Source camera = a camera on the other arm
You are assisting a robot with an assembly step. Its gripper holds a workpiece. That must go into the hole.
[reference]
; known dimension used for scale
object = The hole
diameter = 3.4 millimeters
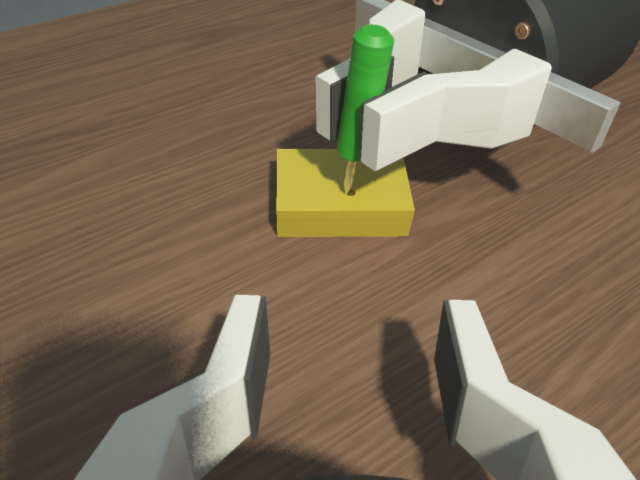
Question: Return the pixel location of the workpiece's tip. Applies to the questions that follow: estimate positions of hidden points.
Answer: (346, 194)

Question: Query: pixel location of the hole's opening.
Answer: (350, 192)

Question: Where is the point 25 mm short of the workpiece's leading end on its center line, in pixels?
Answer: (356, 136)

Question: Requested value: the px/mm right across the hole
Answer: 2.8

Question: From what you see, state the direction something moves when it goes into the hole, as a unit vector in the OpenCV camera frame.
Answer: [-0.04, 0.64, 0.77]

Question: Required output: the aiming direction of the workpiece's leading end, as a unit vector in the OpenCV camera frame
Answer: [-0.10, 0.67, 0.73]

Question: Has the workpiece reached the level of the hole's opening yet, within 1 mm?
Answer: Yes

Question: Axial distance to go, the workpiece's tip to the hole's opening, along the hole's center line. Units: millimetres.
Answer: 0.2 mm

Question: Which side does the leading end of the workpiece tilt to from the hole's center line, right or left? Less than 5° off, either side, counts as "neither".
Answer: neither

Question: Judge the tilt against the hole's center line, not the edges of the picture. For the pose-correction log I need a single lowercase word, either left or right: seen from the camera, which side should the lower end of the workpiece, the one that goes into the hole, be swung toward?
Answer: right

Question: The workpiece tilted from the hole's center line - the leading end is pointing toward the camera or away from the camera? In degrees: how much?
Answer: Toward, 3°

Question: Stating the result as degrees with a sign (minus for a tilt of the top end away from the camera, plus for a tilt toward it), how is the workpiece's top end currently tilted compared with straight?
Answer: -3°

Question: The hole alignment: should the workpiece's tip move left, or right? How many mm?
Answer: Right, 1.5 mm

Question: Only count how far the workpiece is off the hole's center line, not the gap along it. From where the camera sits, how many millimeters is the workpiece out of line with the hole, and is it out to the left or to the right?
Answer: 1.5 mm, to the left

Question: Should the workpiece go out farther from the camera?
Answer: Yes

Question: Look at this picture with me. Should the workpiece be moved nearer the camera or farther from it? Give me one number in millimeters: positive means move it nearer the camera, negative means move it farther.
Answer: -1.1 mm
